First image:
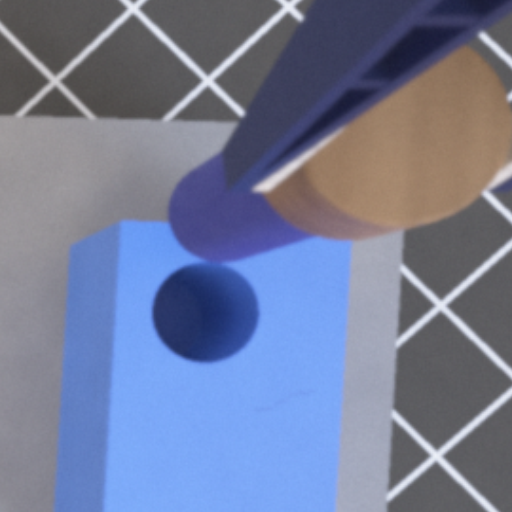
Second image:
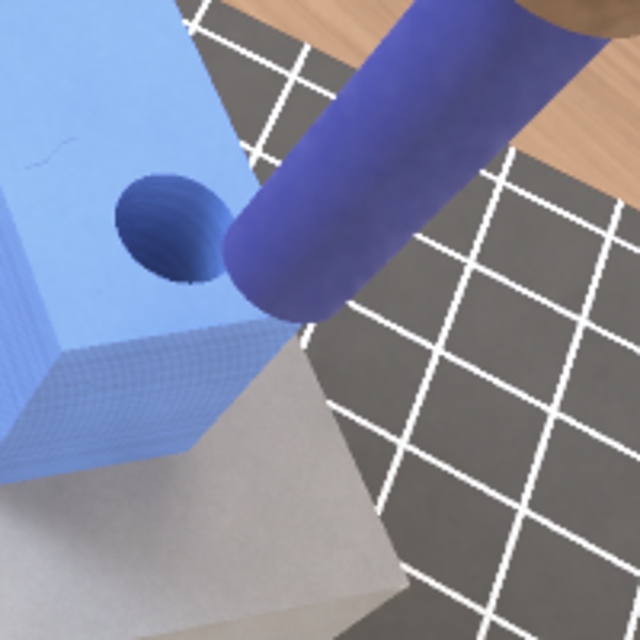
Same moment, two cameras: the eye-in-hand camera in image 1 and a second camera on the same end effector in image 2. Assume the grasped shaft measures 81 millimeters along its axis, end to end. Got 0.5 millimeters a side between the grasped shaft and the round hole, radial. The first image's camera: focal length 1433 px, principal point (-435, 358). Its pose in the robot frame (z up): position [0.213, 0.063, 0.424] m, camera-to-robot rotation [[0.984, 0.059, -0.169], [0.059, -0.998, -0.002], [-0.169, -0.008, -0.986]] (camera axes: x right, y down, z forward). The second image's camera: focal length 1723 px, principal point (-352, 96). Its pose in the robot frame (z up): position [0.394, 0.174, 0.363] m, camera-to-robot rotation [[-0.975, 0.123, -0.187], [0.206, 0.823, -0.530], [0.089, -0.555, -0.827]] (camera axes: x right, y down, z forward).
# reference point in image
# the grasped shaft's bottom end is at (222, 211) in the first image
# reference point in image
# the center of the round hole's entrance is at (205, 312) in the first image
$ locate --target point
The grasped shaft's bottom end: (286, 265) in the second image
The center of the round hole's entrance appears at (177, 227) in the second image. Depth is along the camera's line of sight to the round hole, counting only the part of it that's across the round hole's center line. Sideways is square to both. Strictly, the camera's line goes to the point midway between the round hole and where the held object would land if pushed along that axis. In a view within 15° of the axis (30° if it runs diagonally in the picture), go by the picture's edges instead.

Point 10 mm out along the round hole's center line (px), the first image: (221, 310)
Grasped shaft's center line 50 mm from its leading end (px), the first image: (315, 168)
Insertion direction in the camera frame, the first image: [0.17, 0.01, 0.99]
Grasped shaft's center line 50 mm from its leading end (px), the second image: (497, 32)
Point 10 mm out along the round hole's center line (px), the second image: (202, 191)
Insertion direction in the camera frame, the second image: [-0.09, 0.55, 0.83]
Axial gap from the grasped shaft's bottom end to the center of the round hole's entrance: 16.9 mm
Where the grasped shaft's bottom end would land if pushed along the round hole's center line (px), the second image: (236, 324)
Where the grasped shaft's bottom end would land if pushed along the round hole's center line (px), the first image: (195, 222)
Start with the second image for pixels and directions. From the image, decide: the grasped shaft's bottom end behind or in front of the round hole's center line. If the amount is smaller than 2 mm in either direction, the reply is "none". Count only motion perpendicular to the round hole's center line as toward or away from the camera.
In front
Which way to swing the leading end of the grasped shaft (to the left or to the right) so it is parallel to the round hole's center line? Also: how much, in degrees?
Right, 2°
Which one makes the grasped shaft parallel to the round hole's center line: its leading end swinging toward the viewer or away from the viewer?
Away
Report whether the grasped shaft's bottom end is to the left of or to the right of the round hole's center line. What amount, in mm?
Right, 13.8 mm
